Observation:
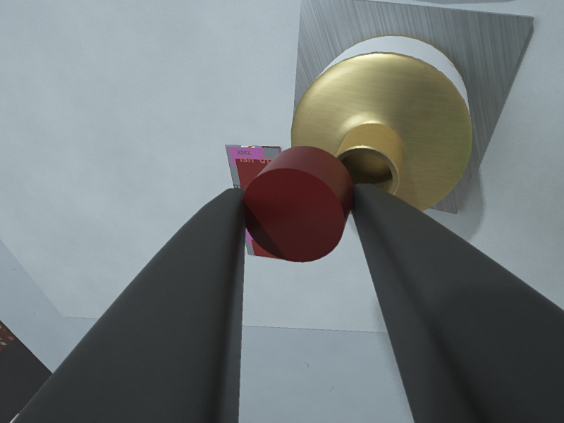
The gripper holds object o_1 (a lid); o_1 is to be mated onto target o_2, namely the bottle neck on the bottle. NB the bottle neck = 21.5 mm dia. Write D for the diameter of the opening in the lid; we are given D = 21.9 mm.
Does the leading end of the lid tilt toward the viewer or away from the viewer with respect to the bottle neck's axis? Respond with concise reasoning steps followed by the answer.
If it were straight, the lid would be seen about 35° from end-on
It's seen about 29° from end-on
Its back end leans 35 - 29 = 6° toward the viewer, so its leading end points away from the viewer
So: Away
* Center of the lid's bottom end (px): (307, 190)
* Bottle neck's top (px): (362, 179)
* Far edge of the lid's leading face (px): (292, 225)
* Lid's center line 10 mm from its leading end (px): (297, 206)
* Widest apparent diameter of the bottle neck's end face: 69 px
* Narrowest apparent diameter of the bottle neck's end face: 59 px
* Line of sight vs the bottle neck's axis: 30°
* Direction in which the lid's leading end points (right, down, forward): [0.30, -0.46, 0.84]
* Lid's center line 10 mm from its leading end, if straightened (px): (296, 209)
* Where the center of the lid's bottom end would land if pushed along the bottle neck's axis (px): (321, 166)
